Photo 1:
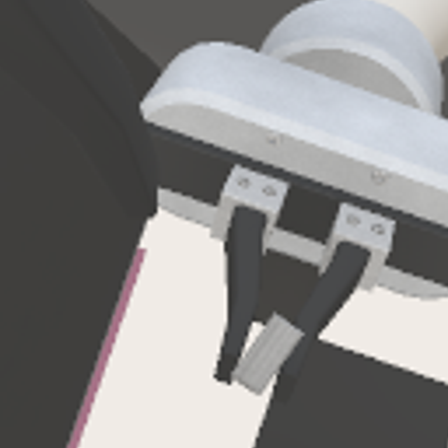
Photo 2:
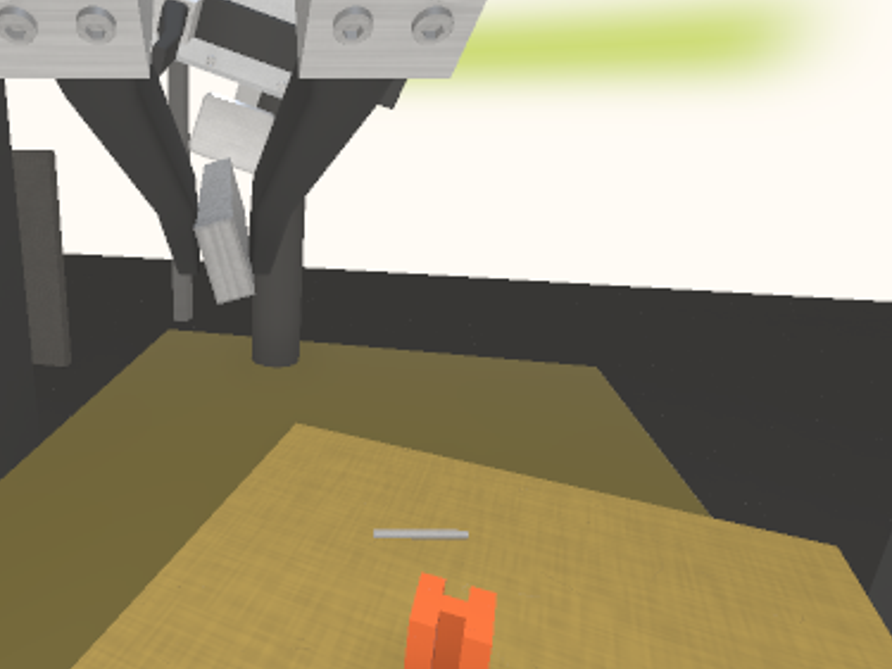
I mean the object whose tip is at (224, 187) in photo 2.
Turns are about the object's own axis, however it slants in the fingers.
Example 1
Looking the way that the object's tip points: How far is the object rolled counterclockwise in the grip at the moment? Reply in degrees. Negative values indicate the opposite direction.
16
